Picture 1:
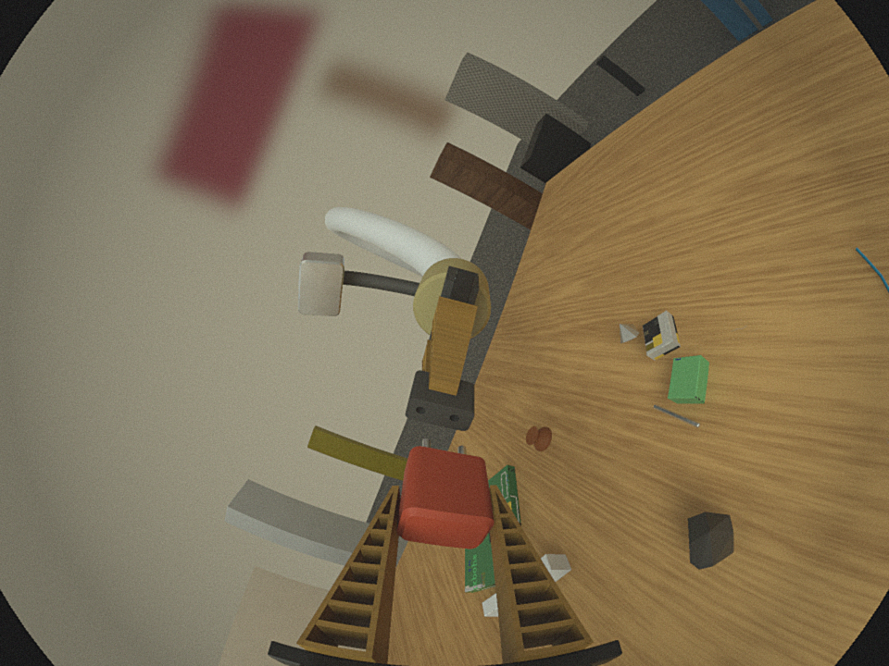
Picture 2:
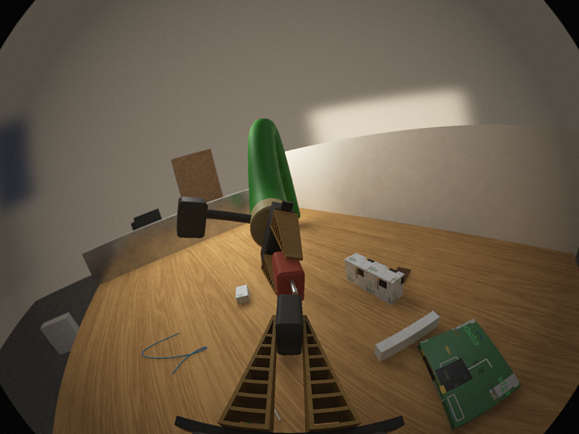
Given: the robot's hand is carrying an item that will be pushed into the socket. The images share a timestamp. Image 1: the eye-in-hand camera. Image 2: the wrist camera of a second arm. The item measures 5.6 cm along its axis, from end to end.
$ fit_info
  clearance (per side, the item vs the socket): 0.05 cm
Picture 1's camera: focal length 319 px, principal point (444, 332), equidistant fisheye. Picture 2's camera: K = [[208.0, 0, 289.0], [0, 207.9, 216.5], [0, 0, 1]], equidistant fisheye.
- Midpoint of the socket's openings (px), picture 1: (437, 414)
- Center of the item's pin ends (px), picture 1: (444, 444)
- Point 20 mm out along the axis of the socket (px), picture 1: (433, 442)
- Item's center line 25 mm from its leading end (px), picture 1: (444, 478)
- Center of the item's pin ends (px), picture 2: (295, 302)
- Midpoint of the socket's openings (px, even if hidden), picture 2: (288, 311)
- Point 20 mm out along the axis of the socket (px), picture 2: (288, 293)
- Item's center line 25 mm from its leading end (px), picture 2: (289, 284)
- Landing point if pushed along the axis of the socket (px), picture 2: (295, 317)
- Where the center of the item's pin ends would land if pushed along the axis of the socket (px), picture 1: (446, 423)

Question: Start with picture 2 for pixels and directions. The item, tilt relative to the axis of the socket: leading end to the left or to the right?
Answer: Right

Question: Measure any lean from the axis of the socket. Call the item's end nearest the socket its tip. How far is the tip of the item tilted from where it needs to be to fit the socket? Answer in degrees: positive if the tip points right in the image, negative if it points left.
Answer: +10°

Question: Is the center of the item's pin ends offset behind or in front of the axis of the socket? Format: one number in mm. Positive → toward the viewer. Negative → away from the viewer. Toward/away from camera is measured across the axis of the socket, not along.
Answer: -6.5

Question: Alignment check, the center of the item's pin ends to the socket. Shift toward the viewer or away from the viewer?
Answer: Toward

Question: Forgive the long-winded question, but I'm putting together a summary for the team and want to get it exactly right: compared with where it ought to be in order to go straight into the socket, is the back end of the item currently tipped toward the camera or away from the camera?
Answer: Away

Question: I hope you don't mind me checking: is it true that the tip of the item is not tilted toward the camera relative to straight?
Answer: No

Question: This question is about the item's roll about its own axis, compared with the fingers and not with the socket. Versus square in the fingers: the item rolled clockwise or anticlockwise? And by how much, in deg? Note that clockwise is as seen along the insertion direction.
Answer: 15° clockwise

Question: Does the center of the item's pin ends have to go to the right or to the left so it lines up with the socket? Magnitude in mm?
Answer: 5.3 mm left

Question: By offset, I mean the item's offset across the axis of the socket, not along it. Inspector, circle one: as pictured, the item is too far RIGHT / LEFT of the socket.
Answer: Right

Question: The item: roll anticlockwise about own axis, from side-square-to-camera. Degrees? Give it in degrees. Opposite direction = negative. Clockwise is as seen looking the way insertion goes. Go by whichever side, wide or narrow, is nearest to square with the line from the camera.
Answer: 12

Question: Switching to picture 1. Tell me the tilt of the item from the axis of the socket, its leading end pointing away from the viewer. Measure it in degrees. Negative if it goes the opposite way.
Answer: 10

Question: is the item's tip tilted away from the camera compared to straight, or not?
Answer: yes

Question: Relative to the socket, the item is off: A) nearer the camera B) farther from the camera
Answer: B

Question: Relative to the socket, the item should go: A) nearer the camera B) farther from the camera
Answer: A

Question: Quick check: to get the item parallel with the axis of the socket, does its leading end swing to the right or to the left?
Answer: Right
